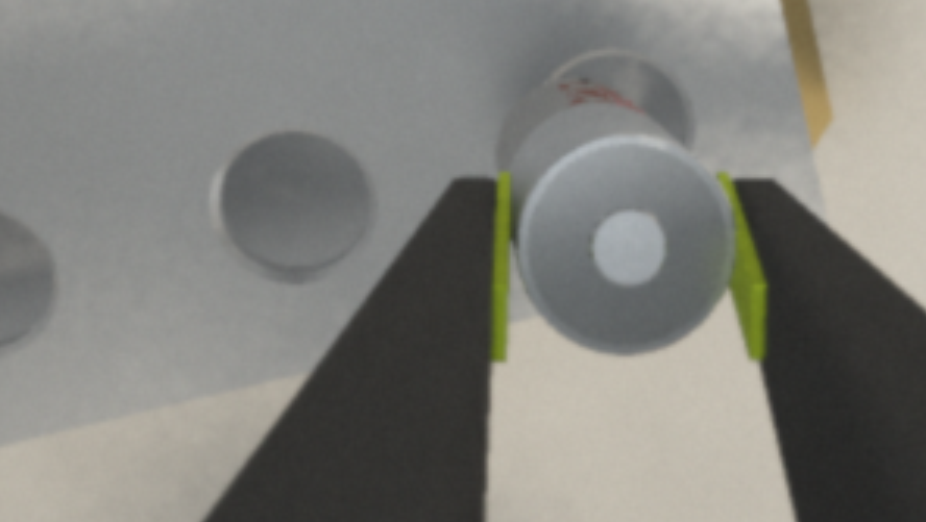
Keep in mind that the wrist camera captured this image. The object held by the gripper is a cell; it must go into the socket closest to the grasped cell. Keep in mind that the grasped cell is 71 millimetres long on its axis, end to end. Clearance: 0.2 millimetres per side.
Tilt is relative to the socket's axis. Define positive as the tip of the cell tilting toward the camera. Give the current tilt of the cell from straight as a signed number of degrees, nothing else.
-12

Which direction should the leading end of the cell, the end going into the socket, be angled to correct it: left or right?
right

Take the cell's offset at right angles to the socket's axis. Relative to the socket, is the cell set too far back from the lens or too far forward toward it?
Too far forward toward the lens, 1 mm.

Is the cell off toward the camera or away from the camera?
toward the camera

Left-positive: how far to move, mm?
-6 mm

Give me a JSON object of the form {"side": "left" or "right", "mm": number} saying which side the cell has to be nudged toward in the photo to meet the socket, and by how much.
{"side": "right", "mm": 6}

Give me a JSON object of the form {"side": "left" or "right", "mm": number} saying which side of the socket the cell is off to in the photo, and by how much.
{"side": "left", "mm": 6}
